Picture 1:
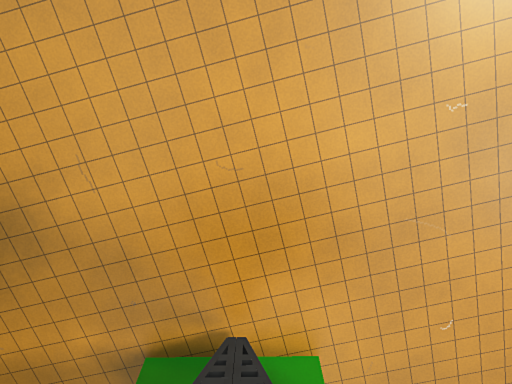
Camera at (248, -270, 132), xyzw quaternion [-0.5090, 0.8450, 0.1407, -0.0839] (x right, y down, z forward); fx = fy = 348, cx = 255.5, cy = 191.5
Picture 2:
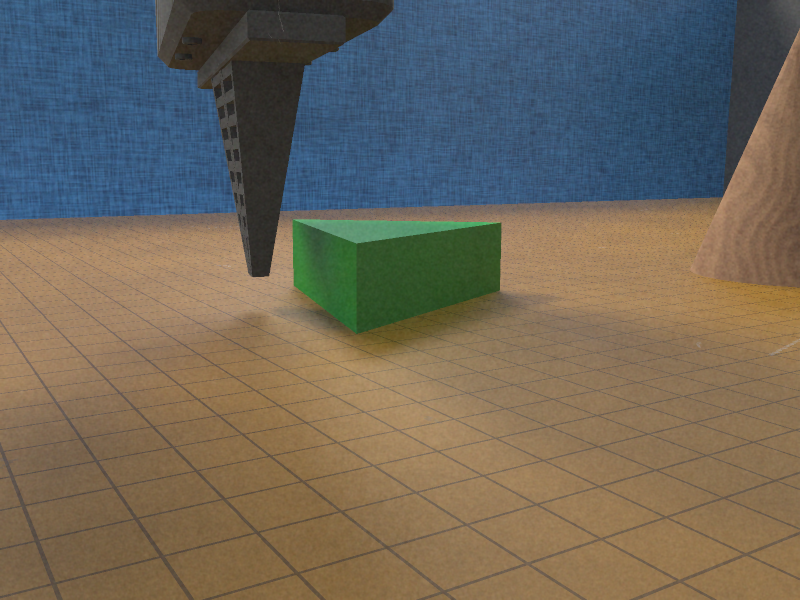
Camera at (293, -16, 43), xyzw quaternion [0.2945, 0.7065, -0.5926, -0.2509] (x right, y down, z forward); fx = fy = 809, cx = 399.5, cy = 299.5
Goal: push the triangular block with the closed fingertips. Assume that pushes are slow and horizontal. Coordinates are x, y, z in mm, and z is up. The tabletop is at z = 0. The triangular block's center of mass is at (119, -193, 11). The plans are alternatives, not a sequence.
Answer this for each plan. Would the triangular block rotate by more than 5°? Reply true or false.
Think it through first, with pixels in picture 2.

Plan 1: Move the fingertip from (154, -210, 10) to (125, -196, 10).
Center of mass: (384, 263)
Path: (258, 274) to (363, 270)
The line of the push goes through the center of mass.
That leaves almost no lever to turn it.
Answer: false

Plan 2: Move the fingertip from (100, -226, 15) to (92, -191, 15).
Center of mass: (384, 263)
Path: (357, 240) to (447, 246)
Looking along the push, its line passes 25 mm left of the center of mass.
Pushing on the left turns it clockwise.
Answer: true

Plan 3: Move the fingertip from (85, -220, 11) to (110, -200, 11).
Center of mass: (384, 263)
Path: (400, 250) to (388, 261)
The line of the push goes through the center of mass.
That leaves almost no lever to turn it.
Answer: false

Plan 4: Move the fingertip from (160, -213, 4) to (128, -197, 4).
Center of mass: (384, 263)
Path: (236, 294) to (353, 288)
Looking along the push, its line passes 1 mm right of the center of mass.
That leaves almost no lever to turn it.
Answer: false

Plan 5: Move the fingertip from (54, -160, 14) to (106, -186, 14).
Center of mass: (384, 263)
Path: (591, 249) to (429, 255)
The line of the push goes through the center of mass.
The fingertip meets that side 51° from head-on, so it slides along it, and the force ends up right of the center of mass.
That turns it counterclockwise.
Answer: true
